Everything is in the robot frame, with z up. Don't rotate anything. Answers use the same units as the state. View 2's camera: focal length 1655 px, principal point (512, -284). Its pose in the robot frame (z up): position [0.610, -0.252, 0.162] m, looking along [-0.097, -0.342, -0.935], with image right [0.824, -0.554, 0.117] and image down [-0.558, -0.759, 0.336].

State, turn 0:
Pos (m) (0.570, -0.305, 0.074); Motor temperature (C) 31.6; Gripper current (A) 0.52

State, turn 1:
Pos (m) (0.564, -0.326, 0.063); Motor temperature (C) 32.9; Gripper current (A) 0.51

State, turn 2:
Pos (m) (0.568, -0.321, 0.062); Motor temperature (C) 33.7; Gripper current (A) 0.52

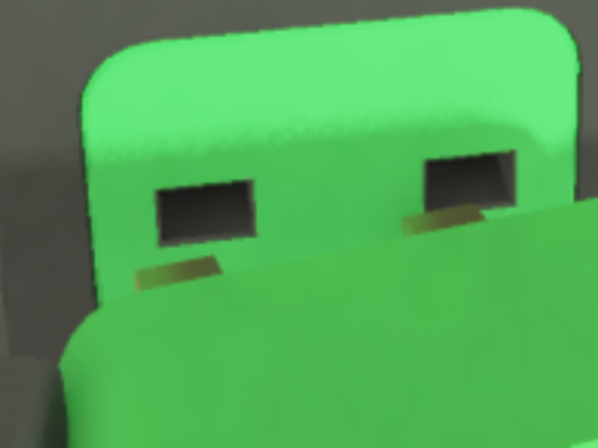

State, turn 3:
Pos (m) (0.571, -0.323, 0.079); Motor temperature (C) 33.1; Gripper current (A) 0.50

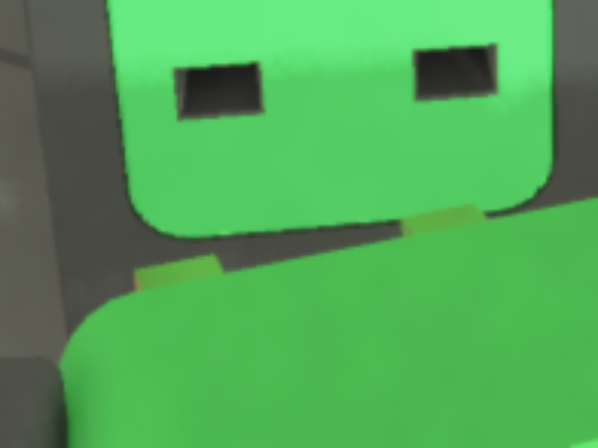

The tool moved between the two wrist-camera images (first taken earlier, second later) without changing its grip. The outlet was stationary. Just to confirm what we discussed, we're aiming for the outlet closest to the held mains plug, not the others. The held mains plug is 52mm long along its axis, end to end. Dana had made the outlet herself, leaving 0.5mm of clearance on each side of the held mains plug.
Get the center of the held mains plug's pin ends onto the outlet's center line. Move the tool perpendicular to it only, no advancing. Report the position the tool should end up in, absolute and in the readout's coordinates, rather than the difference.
(0.575, -0.322, 0.079)
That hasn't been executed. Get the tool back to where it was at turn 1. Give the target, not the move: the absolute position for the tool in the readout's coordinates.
(0.564, -0.326, 0.063)
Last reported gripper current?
0.50 A
